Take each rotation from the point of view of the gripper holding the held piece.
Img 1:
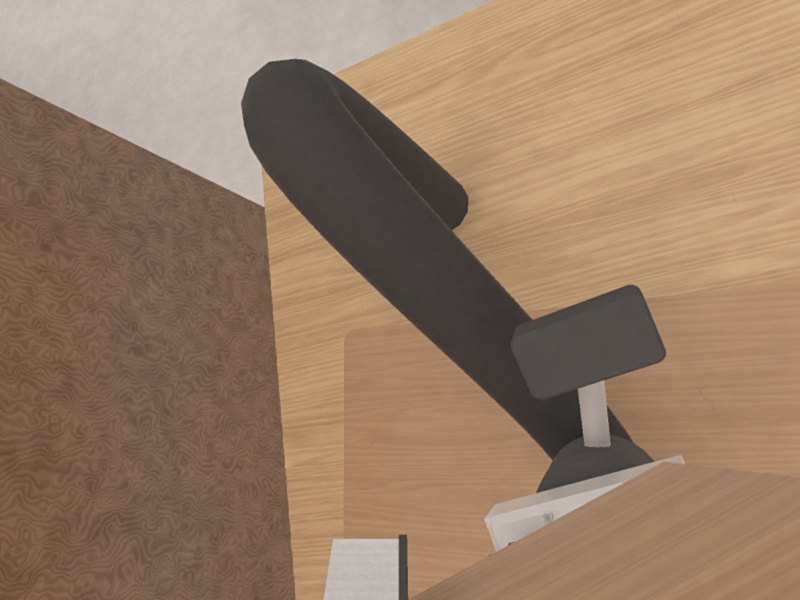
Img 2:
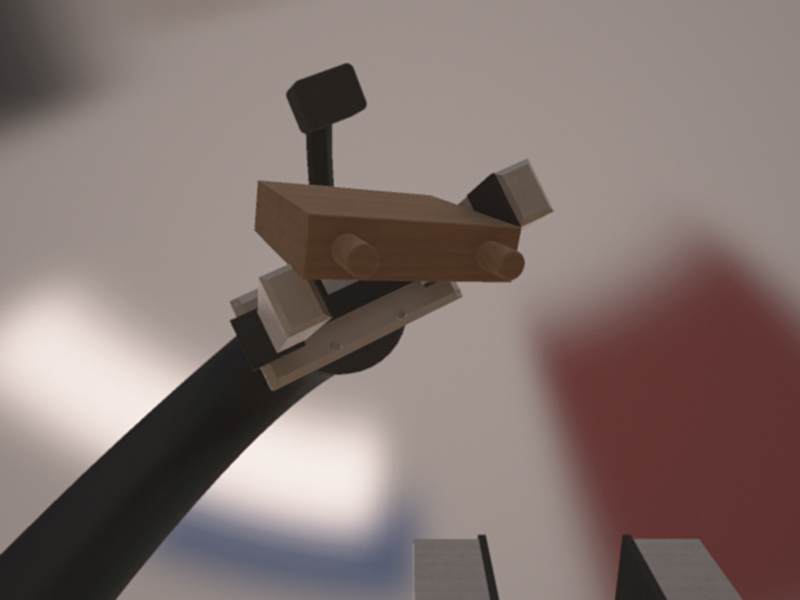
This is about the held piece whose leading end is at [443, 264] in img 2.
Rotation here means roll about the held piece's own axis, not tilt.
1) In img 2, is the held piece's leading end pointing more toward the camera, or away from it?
Toward
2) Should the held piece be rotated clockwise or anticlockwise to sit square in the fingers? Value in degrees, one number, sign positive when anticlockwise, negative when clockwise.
-26
